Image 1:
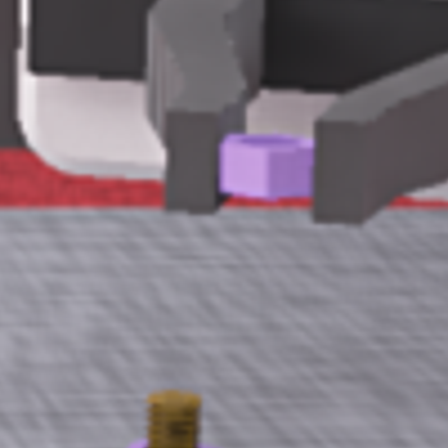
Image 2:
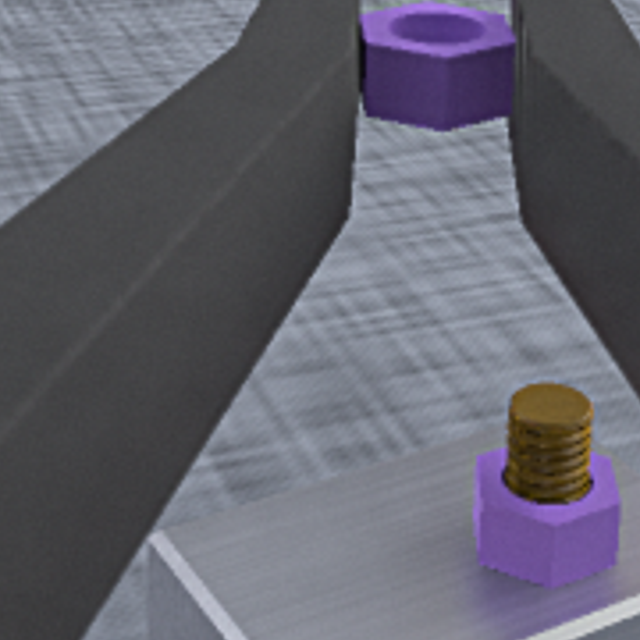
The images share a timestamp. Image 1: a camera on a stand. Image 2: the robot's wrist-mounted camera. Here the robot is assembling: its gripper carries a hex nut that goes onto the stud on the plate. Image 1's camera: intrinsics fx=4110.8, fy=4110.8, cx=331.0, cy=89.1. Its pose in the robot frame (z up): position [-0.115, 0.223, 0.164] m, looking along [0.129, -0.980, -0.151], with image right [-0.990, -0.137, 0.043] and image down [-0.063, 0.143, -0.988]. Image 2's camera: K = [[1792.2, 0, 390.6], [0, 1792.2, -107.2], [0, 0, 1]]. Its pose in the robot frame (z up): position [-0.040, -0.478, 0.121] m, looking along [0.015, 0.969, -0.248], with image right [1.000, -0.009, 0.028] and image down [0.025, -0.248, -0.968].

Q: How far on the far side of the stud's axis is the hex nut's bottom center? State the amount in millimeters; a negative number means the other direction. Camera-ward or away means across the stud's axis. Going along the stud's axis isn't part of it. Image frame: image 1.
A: -0.5
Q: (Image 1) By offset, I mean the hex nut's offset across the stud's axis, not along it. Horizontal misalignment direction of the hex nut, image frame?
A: right
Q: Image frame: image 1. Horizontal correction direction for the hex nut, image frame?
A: left
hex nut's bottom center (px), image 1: (269, 190)
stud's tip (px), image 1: (174, 396)
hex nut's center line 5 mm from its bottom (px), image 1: (270, 154)
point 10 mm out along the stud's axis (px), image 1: (177, 326)
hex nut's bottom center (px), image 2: (434, 101)
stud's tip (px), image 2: (551, 402)
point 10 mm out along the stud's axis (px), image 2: (556, 304)
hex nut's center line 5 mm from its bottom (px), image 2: (436, 47)
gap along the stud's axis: 29.8 mm
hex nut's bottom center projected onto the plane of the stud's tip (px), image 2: (423, 407)
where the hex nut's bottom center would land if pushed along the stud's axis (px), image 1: (260, 400)
